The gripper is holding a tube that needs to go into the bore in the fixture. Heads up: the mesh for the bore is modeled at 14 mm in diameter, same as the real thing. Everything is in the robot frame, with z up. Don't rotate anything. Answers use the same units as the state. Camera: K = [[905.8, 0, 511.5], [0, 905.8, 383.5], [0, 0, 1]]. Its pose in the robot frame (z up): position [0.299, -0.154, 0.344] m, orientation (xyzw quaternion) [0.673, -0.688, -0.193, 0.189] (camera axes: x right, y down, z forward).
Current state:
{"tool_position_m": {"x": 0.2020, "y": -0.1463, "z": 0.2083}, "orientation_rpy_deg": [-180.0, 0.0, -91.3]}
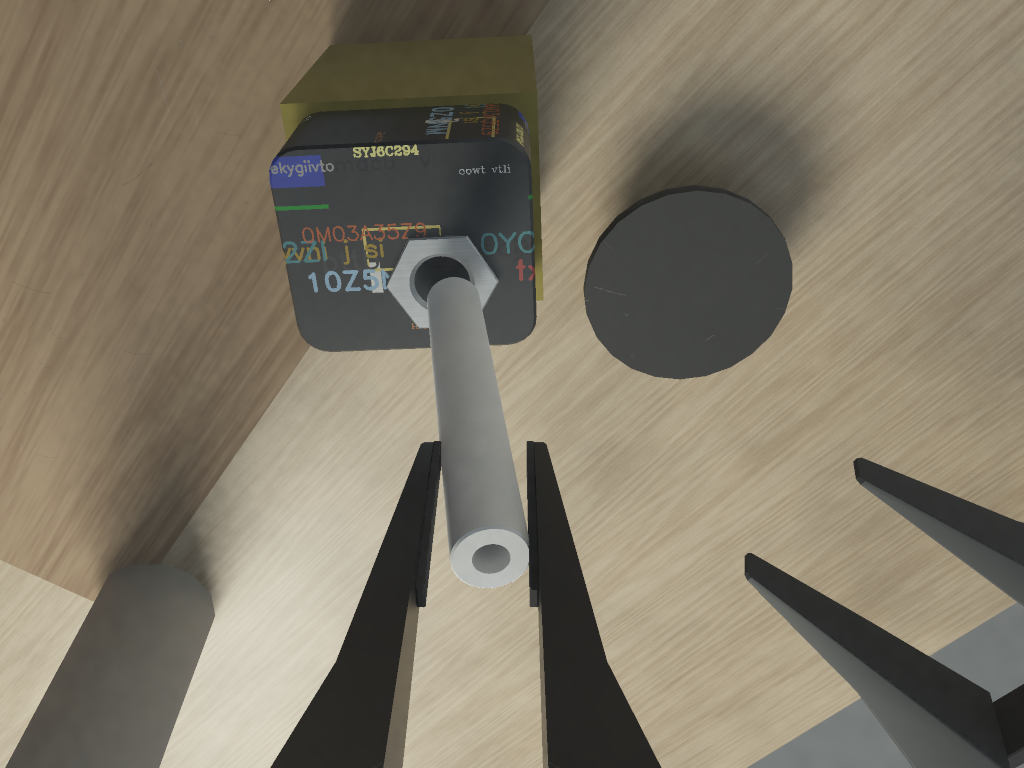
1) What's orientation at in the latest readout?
[-180.0, 0.0, -91.3]

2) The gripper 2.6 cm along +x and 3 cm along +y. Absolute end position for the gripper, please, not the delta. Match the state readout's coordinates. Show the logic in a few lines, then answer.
Now at {"x": 0.2020, "y": -0.1463, "z": 0.2083}
Move by {"x": 0.0260, "y": 0.0300, "z": 0.0000}
x: 0.2020 + 0.0260 = 0.2280
y: -0.1463 + 0.0300 = -0.1163
z: 0.2083 + 0.0000 = 0.2083
Final answer: {"x": 0.2280, "y": -0.1163, "z": 0.2083}
